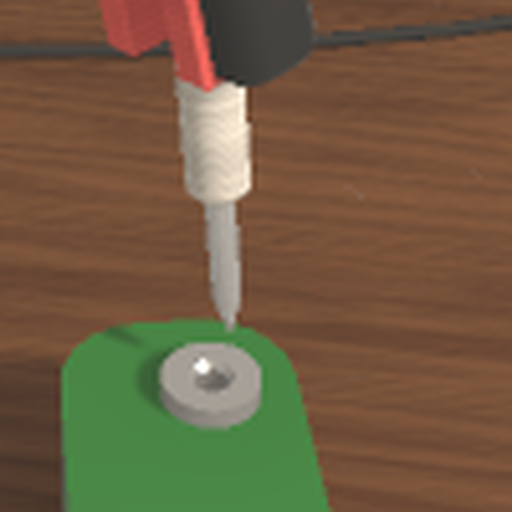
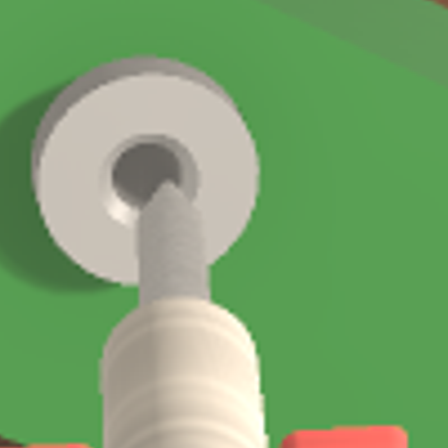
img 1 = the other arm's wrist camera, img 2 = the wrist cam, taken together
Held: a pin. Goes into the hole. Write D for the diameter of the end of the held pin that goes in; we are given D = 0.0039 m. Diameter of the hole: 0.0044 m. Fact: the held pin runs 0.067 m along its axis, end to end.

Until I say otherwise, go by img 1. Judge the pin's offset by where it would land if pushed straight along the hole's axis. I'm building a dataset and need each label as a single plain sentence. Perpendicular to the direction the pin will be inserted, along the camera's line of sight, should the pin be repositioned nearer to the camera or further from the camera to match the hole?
It should be repositioned nearer to the camera.
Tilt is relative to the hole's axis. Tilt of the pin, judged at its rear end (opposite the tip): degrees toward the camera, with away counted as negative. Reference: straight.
-4°
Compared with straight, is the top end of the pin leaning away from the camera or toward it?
Away
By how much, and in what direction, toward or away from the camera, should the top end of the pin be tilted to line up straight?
4° toward the camera
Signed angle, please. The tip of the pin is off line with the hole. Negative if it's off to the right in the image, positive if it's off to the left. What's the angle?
-7°
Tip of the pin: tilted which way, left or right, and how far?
7° to the right
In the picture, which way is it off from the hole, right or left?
right
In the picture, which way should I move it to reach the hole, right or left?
left
